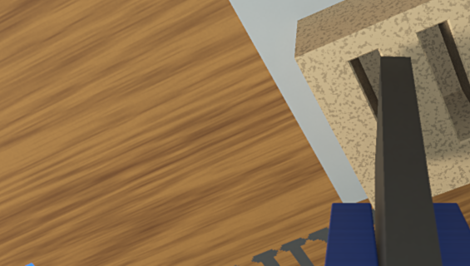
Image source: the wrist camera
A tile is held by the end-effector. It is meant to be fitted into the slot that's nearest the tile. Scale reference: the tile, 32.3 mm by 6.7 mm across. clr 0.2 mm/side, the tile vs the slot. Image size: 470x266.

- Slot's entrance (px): [389, 111]
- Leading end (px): [391, 116]
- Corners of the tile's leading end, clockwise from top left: [380, 55], [410, 56], [400, 170], [374, 168]
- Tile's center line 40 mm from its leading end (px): [399, 251]
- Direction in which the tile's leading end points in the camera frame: [0.07, -0.46, 0.88]
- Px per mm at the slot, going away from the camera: 3.5
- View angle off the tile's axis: 34°
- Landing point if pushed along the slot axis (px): [389, 111]
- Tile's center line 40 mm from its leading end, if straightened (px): [427, 245]
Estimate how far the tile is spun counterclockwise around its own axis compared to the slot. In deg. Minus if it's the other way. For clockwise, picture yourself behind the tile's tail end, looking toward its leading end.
-24
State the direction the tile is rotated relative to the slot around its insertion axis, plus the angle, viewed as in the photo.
clockwise, 24°
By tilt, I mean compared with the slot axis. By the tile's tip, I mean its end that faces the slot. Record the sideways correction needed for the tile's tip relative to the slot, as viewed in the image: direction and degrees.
Left, 7°
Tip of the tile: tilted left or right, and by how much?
Right by 7°
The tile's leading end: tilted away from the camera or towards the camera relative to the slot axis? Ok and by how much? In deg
0°
